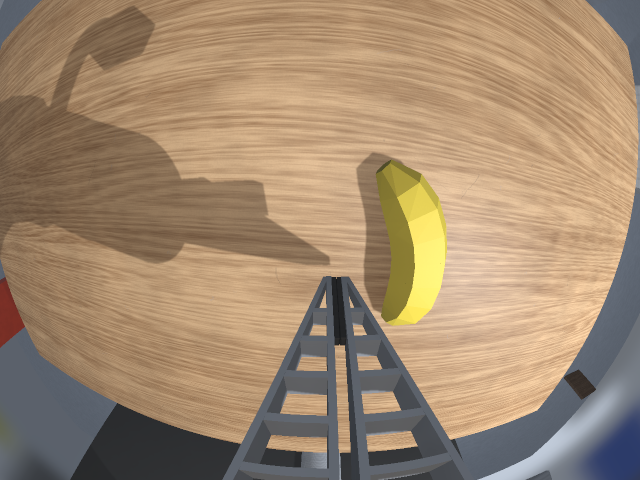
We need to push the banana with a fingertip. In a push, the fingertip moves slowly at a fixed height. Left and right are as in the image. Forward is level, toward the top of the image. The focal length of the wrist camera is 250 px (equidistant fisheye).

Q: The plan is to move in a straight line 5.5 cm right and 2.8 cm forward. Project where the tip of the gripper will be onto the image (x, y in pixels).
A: (445, 226)

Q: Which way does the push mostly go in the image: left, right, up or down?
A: right

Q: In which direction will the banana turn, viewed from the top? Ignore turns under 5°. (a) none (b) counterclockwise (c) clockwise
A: c
